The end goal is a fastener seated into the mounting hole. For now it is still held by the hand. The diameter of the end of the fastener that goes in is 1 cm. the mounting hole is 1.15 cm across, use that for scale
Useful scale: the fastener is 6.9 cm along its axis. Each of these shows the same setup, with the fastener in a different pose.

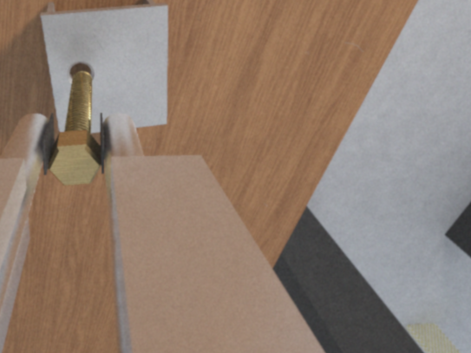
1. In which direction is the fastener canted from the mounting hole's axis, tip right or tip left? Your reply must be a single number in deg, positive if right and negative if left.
+5

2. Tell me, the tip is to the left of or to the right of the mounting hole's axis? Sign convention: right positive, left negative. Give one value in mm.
0

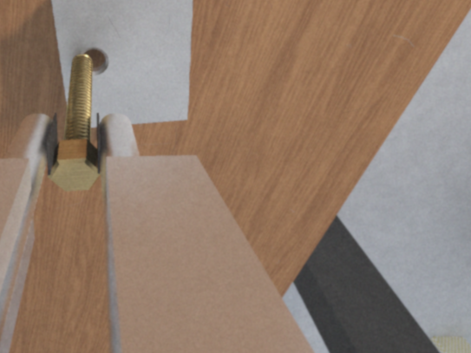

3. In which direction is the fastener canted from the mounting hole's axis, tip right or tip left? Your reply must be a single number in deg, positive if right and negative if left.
+1

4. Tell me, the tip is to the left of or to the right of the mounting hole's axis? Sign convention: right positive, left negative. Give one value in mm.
-5

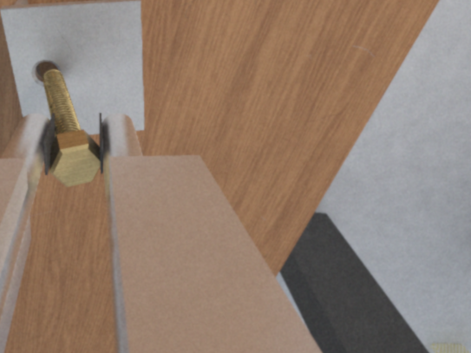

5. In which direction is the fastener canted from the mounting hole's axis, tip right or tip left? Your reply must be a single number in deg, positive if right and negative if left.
-11

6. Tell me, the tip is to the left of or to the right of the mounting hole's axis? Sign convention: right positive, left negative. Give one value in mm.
+3

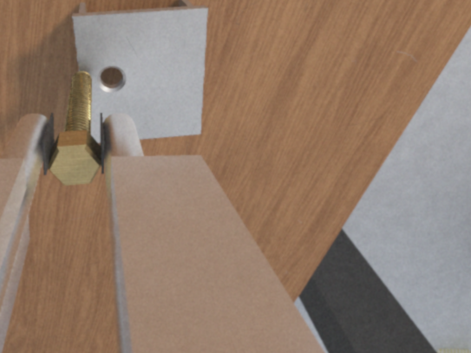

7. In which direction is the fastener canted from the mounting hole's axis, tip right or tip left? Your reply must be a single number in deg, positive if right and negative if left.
+1

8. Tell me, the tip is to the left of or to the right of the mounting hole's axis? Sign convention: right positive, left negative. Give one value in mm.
-14

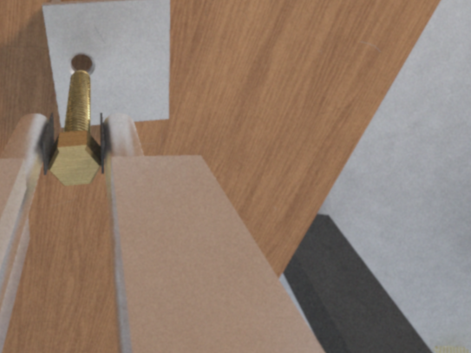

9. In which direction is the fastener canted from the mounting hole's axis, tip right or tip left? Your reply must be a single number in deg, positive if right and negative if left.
0

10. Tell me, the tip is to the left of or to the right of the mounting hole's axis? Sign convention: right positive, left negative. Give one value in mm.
0
